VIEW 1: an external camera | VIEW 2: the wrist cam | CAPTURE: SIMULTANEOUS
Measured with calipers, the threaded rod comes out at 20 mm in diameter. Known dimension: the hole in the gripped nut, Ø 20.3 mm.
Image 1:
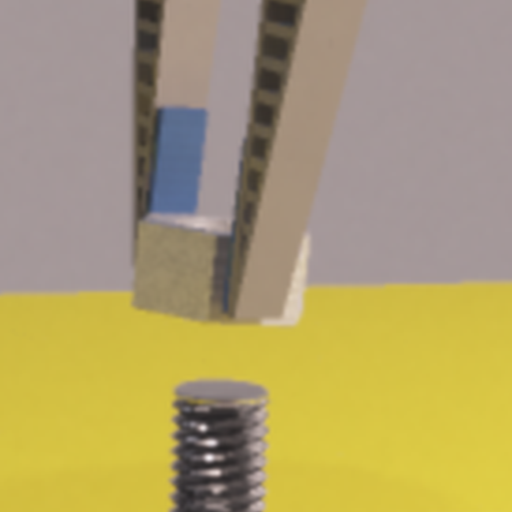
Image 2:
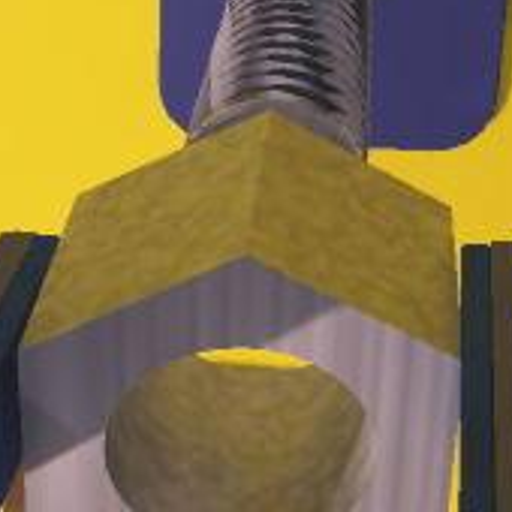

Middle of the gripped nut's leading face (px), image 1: (217, 311)
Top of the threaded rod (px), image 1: (221, 388)
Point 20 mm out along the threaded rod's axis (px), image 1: (224, 290)
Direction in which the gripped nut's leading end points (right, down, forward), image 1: [-0.10, 0.98, 0.17]
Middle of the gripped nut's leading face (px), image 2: (263, 284)
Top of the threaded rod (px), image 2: (271, 186)
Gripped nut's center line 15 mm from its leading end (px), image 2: (244, 430)
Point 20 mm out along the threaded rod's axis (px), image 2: (249, 328)
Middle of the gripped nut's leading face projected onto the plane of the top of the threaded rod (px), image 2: (279, 179)
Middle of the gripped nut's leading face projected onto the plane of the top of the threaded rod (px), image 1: (215, 388)
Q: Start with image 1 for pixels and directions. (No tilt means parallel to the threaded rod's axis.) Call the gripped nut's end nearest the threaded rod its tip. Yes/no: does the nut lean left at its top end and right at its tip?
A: no
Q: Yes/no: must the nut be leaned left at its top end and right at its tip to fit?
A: yes
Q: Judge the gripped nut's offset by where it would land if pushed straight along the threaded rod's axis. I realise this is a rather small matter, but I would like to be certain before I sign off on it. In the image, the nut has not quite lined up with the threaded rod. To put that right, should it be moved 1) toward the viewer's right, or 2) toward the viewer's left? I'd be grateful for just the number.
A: 1
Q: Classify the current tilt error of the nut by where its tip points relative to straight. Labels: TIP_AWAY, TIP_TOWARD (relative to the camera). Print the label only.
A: TIP_TOWARD
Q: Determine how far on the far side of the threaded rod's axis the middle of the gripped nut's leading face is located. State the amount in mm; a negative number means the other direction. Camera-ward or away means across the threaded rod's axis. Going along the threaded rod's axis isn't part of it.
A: 0
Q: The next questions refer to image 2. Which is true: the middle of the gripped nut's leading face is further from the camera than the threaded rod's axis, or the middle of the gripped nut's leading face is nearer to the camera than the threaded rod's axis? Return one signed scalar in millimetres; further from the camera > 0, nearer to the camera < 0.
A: -1
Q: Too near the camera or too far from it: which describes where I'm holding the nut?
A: Too near the camera.
